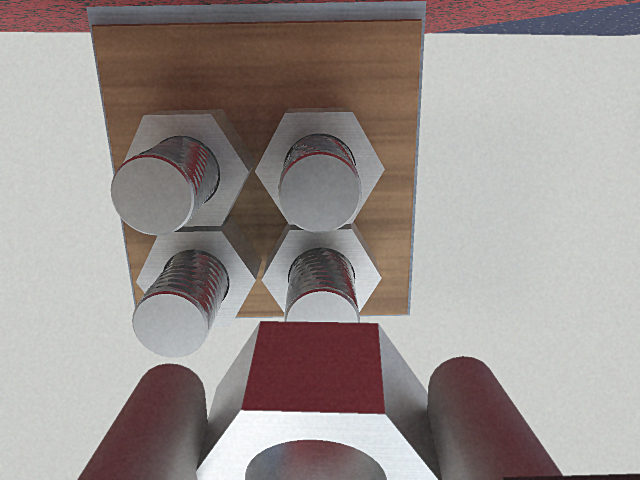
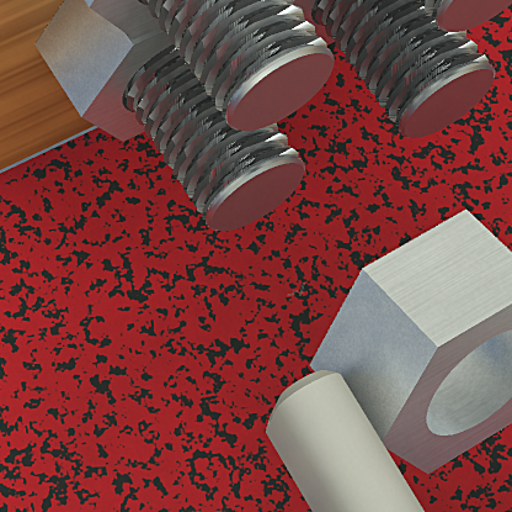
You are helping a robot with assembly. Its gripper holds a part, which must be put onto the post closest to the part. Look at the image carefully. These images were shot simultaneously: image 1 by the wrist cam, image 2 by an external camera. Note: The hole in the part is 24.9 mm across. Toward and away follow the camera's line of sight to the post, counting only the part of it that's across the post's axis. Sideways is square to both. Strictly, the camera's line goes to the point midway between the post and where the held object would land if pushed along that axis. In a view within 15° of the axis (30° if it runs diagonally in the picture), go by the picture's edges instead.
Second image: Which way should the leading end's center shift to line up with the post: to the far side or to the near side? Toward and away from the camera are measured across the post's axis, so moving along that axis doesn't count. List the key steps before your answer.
The second image: leading end at (409, 305), post at (282, 92)
The first image: leading end at (321, 388), post at (322, 323)
Let g be the gap along the axis, d the offset away from the second image's camera, and s the offset to the right in the second image
s ≈ -3.3 mm
In the second image it looks 44.1 mm out along the axis: 0.92 g + 0.39 d = 44.1
In the first image it looks 13.5 mm out along the axis: 0.49 g - 0.8 d + 0.34 s = 13.5
Solving: g = 44.2 mm, d = 8.8 mm
So: Near side
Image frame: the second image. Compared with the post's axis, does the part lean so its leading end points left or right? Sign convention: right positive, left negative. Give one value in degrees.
-8
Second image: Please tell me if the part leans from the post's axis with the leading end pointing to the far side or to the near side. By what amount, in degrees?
Far side, 12°
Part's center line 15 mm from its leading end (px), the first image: (317, 454)
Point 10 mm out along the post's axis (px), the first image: (322, 341)
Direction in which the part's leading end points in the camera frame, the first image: [0.05, -0.55, 0.84]
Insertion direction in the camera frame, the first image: [0.00, -0.33, 0.94]
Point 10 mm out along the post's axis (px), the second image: (312, 134)
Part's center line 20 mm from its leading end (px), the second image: (482, 380)
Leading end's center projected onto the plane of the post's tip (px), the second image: (278, 117)
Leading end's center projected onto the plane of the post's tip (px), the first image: (320, 296)
